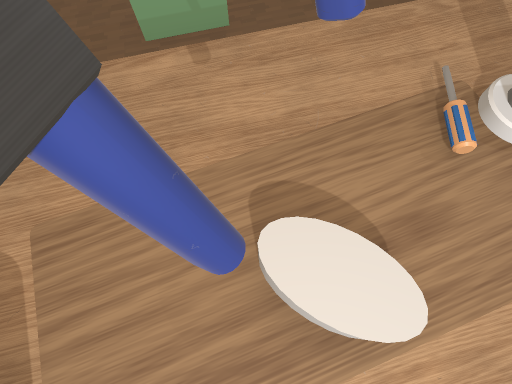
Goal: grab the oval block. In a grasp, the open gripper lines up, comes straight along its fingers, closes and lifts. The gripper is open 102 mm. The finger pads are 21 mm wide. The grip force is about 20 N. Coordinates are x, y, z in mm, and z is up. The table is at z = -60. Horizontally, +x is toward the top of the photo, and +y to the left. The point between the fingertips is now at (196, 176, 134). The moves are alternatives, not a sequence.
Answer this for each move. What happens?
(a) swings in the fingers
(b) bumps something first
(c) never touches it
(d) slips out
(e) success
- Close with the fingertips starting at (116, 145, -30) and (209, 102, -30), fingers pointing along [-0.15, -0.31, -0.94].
e
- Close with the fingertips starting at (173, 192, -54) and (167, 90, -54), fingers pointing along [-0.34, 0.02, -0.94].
b
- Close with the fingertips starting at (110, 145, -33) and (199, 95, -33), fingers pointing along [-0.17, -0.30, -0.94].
e
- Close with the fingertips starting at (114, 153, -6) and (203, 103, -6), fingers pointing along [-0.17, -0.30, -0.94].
c
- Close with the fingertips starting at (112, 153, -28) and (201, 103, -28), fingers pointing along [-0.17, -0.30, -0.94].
e
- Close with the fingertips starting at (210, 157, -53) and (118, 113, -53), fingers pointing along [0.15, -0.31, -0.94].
b
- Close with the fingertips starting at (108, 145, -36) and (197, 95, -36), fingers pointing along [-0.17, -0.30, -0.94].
e
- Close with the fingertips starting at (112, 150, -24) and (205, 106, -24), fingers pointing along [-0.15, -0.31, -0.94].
e
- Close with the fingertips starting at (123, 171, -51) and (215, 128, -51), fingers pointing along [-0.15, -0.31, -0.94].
e
